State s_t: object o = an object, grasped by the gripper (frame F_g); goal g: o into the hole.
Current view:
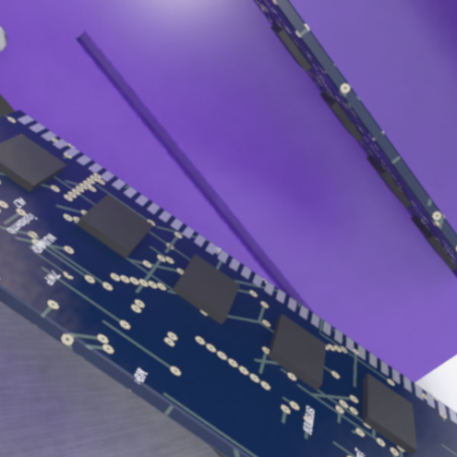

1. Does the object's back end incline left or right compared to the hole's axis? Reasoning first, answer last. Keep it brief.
Leading end at x=239, y=267
30 mm back along its center line: x=200, y=356
If it were straight, that would be at x=257, y=362
The difference has a component of 55.9 px left
At about 9.0 px/mm, that's 55.9 / 9.0 = 6.2 mm
Its back end leans asin(6.2 / 30) = 12° that way, so its leading end points right
Answer: left

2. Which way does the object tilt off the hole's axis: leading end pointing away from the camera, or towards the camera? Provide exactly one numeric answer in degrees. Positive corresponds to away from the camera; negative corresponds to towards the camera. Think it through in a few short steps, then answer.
Leading end at x=239, y=267
30 mm back along its center line: x=200, y=356
If it were straight, that would be at x=257, y=362
The difference has a component of 13.3 px towards the camera
At about 8.06 px/mm, that's 13.3 / 8.06 = 1.7 mm
Its back end leans asin(1.7 / 30) = 3° that way, so its leading end points away from the camera
Answer: 3

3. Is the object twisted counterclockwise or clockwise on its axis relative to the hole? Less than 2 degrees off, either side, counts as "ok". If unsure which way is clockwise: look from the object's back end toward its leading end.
counterclockwise

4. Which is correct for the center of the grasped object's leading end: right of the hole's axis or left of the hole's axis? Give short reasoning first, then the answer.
Leading end at x=239, y=267, hole at x=220, y=208
Gap along the axis ≈ 32.6 mm
Pushed straight in, it lands at x=227, y=204
Its miss has a component of 6.9 px right
Scale that way ≈ 5.49 px/mm
Offset = 6.9 / 5.49 = 1.3 mm
Answer: right

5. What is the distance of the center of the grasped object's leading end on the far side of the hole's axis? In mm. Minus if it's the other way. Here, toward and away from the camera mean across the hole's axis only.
-0.7
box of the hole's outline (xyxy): [80, 38, 343, 356]
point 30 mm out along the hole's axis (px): x=230, y=266
